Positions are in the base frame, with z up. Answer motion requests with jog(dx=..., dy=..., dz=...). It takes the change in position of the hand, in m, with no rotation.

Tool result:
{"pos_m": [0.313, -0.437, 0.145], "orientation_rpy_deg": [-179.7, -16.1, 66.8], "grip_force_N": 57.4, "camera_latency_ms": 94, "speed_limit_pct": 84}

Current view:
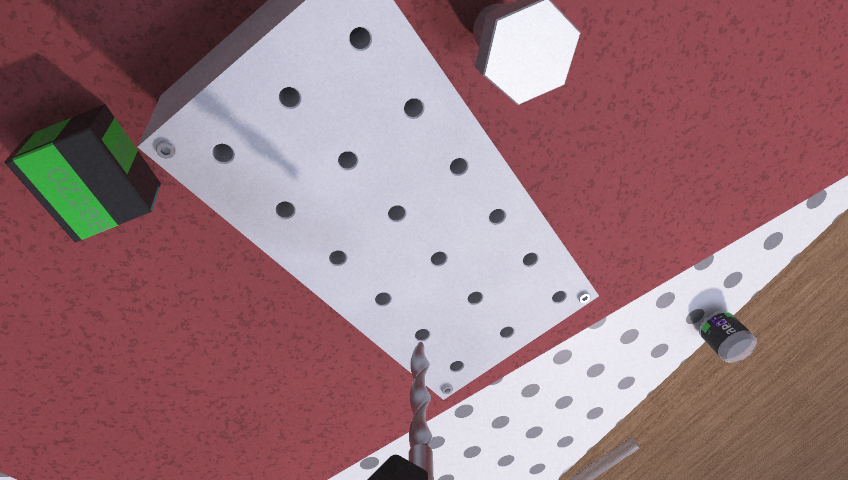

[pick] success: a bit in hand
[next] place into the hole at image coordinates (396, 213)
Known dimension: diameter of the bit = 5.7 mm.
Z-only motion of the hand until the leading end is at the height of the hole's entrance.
jog(dx=0.000, dy=0.000, dz=-0.047)
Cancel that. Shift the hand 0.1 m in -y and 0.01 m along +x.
jog(dx=0.010, dy=-0.100, dz=0.000)
